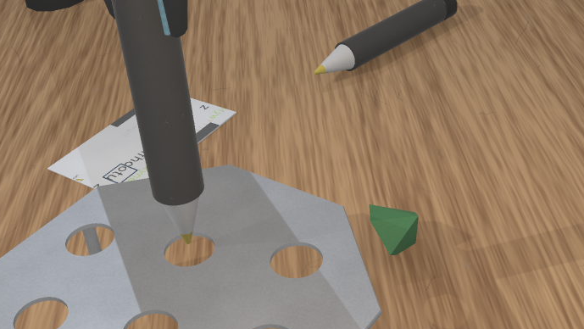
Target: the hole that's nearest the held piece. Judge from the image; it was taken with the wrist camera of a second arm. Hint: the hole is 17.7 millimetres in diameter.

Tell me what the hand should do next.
It's lined up and straight, so slide it straight in.

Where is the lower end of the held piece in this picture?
[188, 242]

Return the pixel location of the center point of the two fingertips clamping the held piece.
[148, 25]

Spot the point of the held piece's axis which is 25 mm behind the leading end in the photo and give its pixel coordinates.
[177, 185]

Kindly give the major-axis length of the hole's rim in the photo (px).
51

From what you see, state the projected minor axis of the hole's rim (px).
33

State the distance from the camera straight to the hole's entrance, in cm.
28.1 cm

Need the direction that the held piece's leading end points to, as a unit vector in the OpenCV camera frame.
[0.09, 0.81, 0.58]

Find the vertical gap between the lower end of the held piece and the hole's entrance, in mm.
2.9

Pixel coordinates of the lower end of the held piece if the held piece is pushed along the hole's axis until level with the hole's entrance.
[189, 248]

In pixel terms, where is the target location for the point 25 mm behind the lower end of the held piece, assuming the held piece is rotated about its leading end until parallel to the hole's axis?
[176, 184]
